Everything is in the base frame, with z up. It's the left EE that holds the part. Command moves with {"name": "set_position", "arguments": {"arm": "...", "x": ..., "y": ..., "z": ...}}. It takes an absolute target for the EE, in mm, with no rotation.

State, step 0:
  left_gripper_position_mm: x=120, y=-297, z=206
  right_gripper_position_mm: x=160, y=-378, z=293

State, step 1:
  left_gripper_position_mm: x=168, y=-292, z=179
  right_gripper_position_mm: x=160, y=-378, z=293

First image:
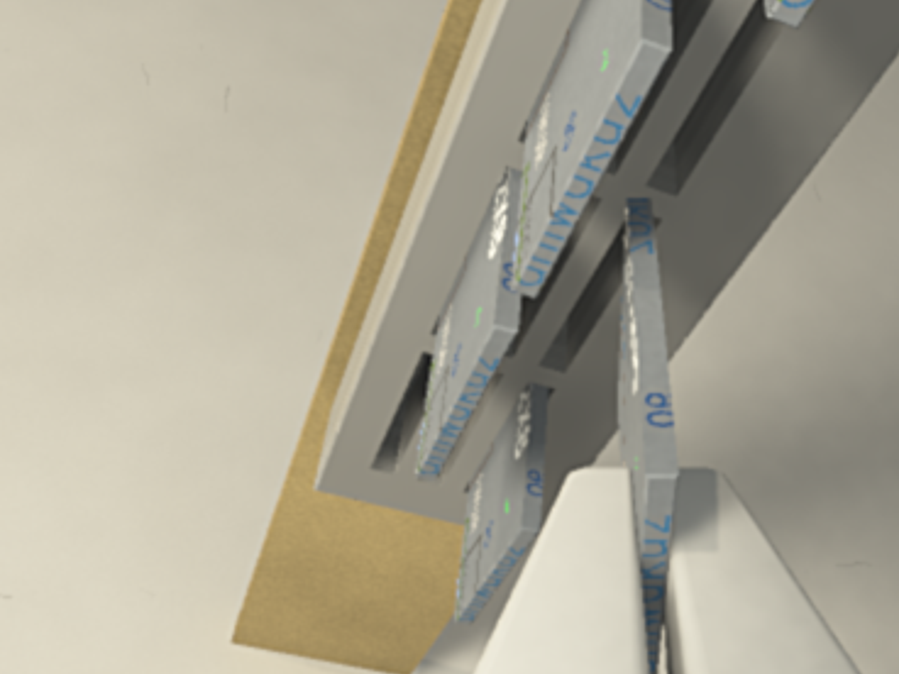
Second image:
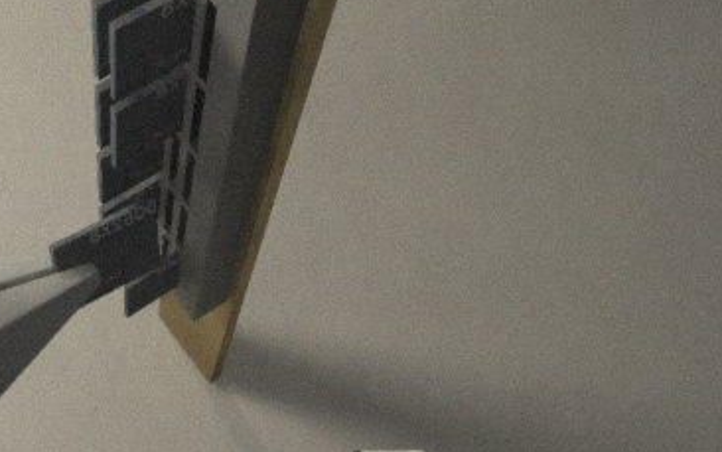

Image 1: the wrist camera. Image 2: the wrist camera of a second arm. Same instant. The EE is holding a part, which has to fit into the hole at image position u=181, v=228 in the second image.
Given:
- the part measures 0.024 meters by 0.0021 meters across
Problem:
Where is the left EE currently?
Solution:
x=168, y=-292, z=179
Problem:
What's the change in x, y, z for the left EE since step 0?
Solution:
x=48, y=5, z=-27
